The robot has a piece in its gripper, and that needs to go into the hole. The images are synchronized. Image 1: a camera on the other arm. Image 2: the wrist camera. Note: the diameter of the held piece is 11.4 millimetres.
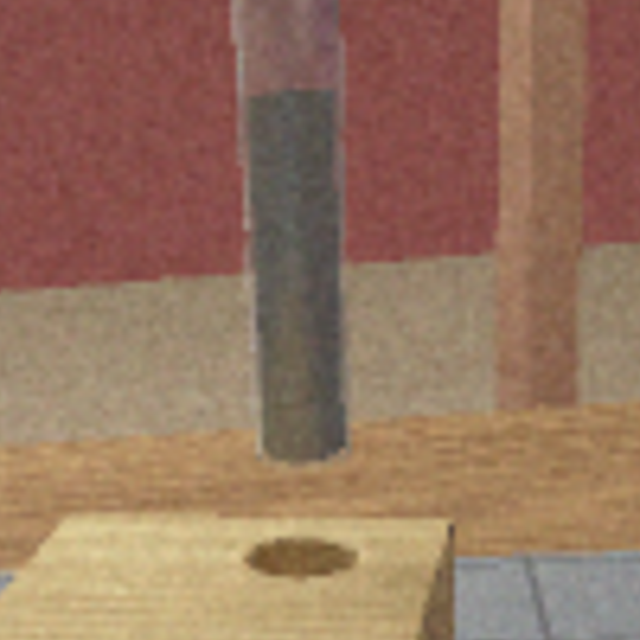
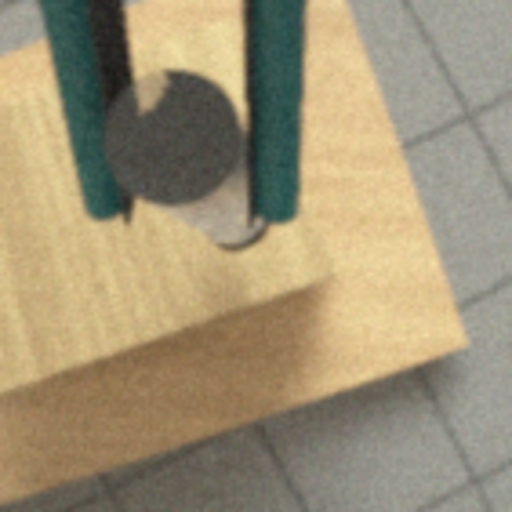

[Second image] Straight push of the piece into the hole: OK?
Yes. It's lined up and straight, so push it straight in.

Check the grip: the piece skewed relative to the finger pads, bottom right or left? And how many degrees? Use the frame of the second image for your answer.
0°
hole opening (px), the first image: [305, 555]
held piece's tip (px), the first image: [304, 458]
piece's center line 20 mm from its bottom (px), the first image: [297, 291]
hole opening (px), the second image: [234, 214]
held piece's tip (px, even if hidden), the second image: [231, 210]
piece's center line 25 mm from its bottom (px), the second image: [219, 196]
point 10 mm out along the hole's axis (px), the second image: [230, 209]
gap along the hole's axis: 12.4 mm
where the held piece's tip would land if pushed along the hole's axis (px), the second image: [235, 216]
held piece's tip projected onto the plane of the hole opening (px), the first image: [308, 555]
